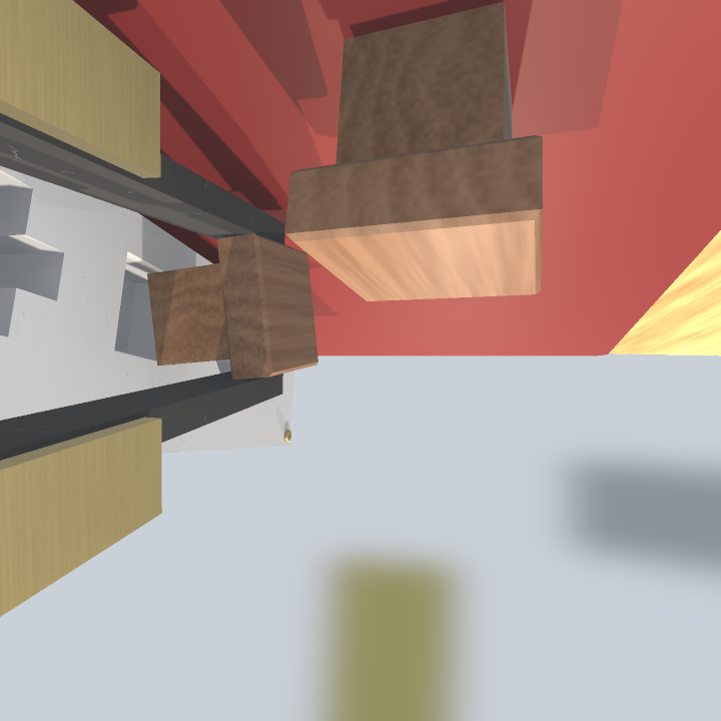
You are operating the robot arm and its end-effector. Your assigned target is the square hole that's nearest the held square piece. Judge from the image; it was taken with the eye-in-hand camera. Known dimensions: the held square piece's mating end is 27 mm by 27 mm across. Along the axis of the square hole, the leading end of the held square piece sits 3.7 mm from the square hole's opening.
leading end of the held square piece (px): (180, 320)
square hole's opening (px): (152, 312)
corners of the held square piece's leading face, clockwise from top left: (147, 273), (199, 281), (208, 358), (157, 365)
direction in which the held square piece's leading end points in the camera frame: [-0.96, 0.08, 0.26]
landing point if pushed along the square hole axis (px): (170, 320)
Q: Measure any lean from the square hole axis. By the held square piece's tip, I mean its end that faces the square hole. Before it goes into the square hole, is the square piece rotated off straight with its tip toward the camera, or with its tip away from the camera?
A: It's rotated with its tip away from the camera.
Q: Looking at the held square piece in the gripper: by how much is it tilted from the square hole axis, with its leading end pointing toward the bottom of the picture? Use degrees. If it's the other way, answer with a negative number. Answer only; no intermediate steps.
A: 6
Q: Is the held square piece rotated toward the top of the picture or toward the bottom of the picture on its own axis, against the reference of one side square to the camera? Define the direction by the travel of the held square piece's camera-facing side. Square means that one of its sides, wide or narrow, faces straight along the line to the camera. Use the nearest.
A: up
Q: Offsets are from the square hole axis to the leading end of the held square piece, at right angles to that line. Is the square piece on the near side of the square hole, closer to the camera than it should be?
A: No
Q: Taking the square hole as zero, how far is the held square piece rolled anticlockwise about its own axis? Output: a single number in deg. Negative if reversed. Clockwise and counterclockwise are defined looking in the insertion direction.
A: 13
